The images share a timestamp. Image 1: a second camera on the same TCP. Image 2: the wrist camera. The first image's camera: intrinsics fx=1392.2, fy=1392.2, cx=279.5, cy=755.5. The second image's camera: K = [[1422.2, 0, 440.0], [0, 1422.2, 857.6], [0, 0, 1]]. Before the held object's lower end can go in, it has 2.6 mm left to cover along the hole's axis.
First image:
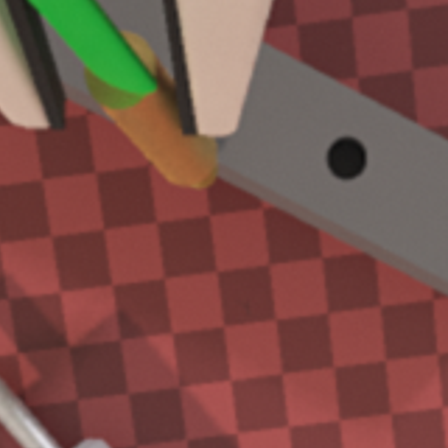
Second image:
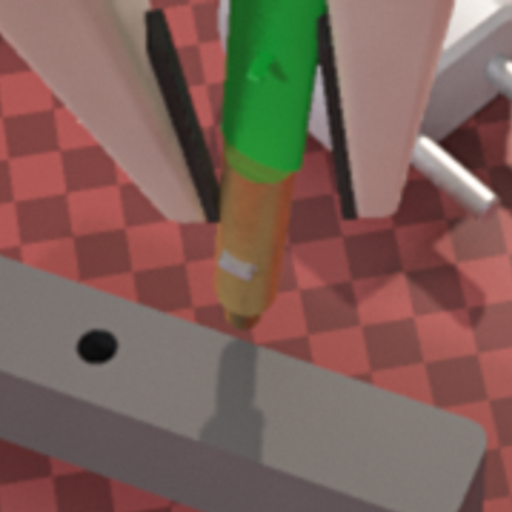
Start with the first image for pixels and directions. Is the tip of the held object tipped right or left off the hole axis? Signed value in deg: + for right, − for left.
10
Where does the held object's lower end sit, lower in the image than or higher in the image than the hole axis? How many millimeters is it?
Lower, 1.8 mm
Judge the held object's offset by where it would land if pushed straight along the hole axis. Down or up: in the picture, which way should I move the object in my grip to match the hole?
up
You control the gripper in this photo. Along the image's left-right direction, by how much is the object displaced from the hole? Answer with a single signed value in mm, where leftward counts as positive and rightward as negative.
+20.0 mm
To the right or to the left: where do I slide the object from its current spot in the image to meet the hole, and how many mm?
To the right, 20.0 mm
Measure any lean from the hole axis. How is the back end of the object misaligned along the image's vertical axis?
Tilted up
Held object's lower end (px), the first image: (200, 170)
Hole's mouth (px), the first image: (346, 158)
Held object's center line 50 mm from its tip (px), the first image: (80, 21)
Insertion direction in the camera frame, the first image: [0.01, -0.28, 0.96]
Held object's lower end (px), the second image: (242, 313)
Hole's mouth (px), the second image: (97, 346)
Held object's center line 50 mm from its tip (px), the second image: (270, 66)
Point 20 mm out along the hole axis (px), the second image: (58, 244)
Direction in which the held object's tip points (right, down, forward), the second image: [-0.19, 0.12, 0.97]
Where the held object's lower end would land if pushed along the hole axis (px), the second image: (245, 325)
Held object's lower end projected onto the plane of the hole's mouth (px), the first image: (201, 172)
